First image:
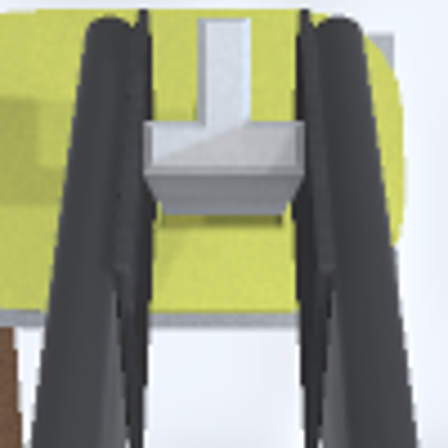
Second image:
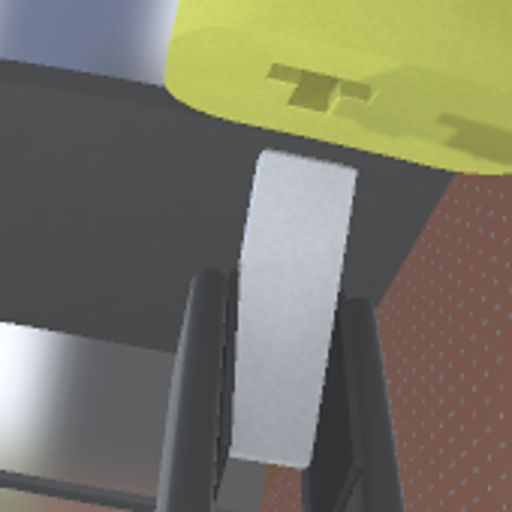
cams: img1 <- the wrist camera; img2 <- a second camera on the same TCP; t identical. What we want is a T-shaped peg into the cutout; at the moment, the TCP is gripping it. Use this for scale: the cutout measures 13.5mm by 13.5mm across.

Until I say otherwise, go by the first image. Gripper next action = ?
It's lined up and straight, so push it straight in.
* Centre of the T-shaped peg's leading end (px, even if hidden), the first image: [224, 157]
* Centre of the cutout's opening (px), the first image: [220, 165]
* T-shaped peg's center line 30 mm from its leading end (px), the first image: [224, 109]
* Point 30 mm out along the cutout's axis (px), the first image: [222, 124]
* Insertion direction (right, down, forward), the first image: [-0.01, 0.11, 0.99]
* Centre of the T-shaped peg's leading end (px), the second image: [301, 168]
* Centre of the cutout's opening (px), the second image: [316, 94]
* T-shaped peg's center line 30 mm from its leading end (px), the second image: [263, 401]
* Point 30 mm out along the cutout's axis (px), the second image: [277, 316]
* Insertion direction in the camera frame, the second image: [0.17, -0.98, 0.05]
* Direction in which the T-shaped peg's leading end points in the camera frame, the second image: [0.16, -0.99, 0.05]
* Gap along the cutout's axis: 10.8 mm
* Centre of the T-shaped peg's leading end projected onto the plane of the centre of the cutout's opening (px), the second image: [315, 92]
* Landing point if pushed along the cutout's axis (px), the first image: [223, 169]
